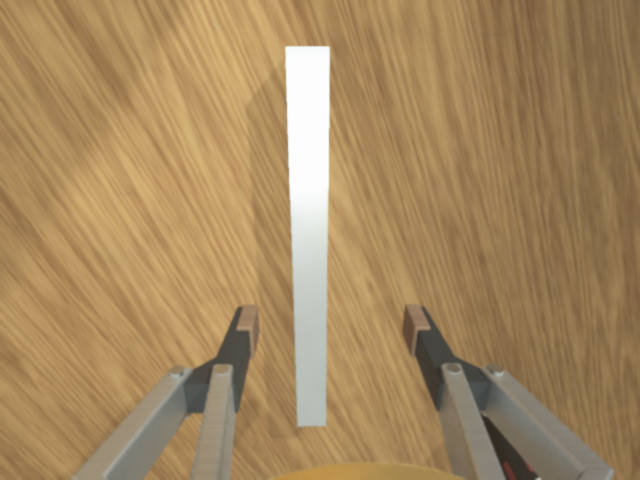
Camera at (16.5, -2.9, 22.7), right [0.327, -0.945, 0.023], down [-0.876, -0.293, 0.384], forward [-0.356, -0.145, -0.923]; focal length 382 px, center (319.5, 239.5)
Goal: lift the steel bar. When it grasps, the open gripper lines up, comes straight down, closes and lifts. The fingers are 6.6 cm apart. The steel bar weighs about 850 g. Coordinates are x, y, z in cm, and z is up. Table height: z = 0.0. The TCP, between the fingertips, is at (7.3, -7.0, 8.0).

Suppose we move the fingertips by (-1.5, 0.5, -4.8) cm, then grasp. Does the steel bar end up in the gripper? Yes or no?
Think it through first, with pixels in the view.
Open fingertips: (254, 289) and (367, 289)
Their height above the table: 3.2 cm
Way in: clear.
Between the pads: nothing. They close 1.0 cm short of it.
Answer: No
